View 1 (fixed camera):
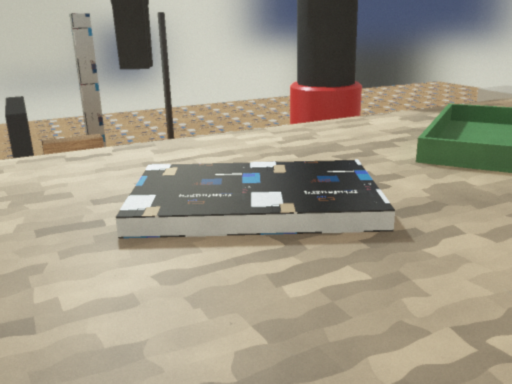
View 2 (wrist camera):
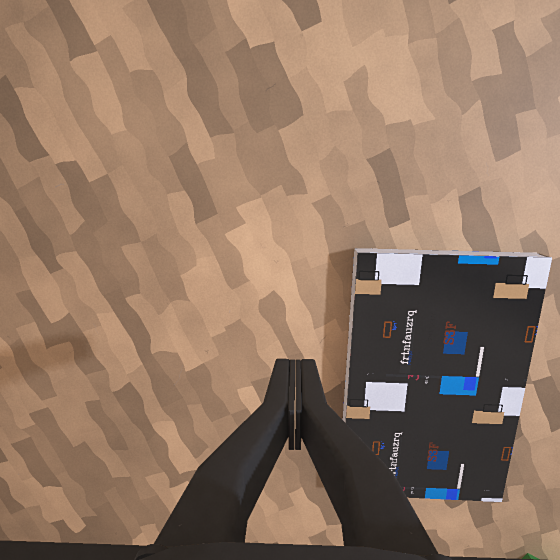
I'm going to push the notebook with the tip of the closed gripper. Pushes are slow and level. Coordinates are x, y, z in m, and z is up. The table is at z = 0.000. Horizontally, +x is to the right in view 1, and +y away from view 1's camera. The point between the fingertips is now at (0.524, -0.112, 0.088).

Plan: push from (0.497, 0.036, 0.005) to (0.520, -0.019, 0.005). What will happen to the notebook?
It slides, and turns counterclockwise by about 15° (seen from above).
